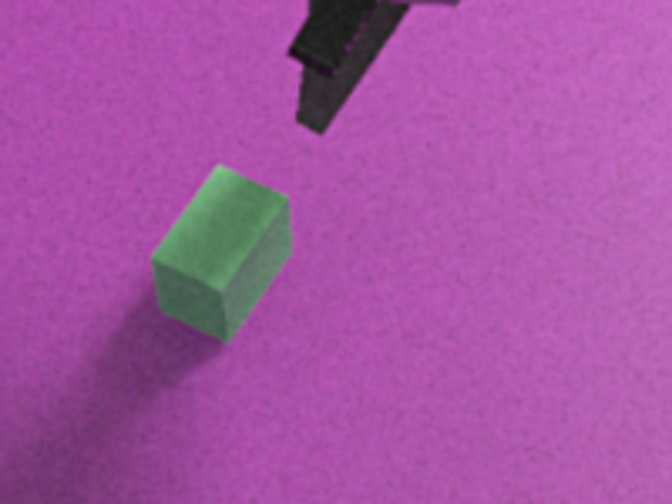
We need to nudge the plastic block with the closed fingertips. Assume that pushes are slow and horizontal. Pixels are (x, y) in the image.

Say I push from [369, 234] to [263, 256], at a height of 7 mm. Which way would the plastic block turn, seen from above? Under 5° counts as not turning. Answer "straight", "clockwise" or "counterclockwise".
counterclockwise
